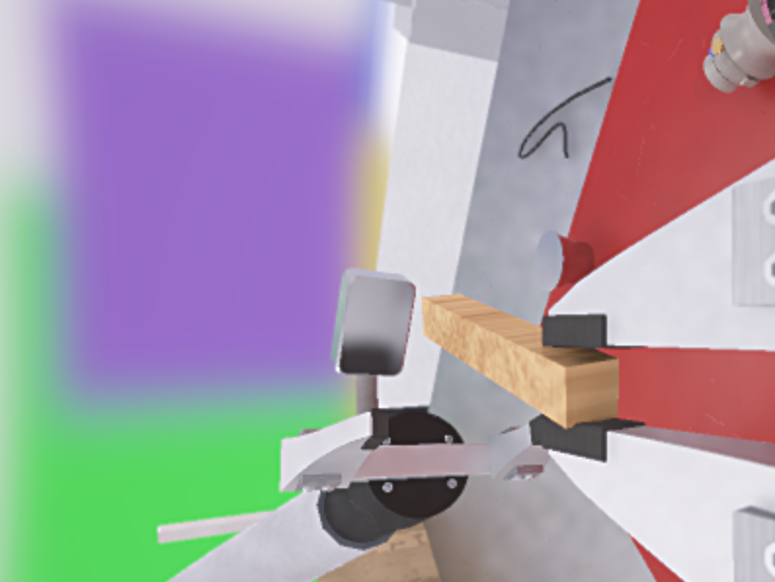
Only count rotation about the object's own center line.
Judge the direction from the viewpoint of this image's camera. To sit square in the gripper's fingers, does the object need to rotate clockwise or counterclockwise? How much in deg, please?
7° clockwise
